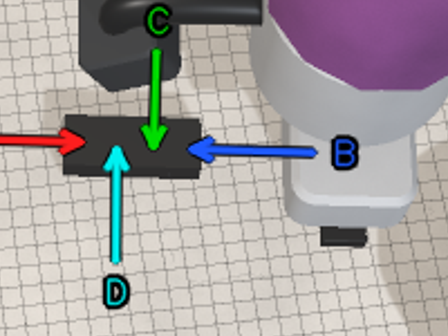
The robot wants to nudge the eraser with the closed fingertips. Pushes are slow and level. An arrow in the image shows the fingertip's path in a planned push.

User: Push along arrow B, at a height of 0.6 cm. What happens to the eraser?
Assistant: It slides along with almost no turn.

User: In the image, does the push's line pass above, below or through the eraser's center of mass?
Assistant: Through it

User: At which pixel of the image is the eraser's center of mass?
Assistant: (131, 147)
